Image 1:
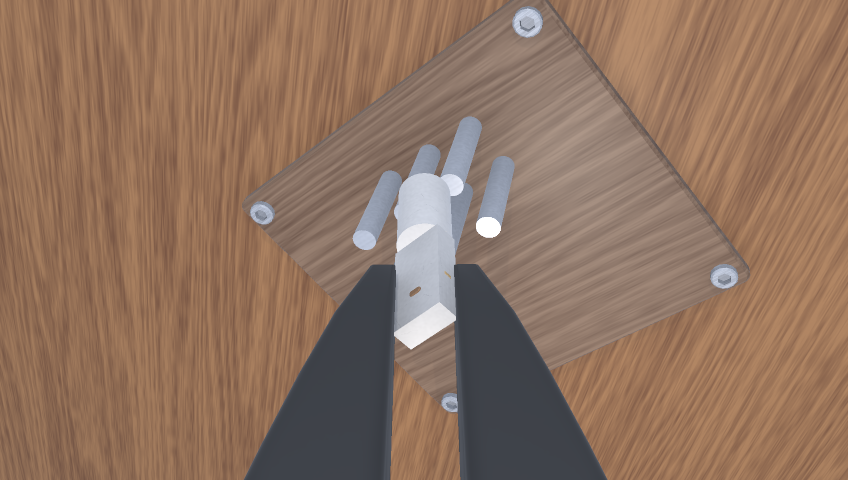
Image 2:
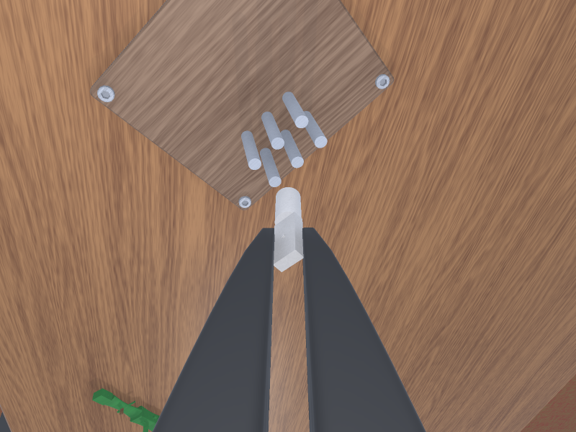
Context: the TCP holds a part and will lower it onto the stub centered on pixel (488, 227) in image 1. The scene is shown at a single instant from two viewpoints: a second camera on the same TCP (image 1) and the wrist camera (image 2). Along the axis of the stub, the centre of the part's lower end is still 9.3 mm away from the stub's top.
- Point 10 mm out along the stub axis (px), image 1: [481, 252]
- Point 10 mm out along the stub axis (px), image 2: [258, 176]
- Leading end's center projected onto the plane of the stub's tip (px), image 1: [432, 172]
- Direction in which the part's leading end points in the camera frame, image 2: [0.00, -0.59, 0.81]
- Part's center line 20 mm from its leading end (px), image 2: [288, 224]
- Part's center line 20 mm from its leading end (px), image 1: [424, 251]
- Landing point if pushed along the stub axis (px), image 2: [284, 186]
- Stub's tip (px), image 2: [254, 164]
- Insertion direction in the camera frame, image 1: [0.20, -0.56, 0.80]
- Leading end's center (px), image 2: [288, 197]
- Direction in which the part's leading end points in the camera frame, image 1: [0.00, -0.59, 0.81]
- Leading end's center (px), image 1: [424, 194]
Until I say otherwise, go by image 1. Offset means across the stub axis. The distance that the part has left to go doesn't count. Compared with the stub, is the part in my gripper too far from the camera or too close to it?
It's too close to the camera.
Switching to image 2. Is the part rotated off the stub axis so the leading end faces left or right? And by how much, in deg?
11 degrees right
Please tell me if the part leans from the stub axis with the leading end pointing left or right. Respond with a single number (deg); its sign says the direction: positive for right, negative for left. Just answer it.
11
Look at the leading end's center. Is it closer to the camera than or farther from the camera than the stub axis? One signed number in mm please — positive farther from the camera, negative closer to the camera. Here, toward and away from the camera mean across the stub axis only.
16
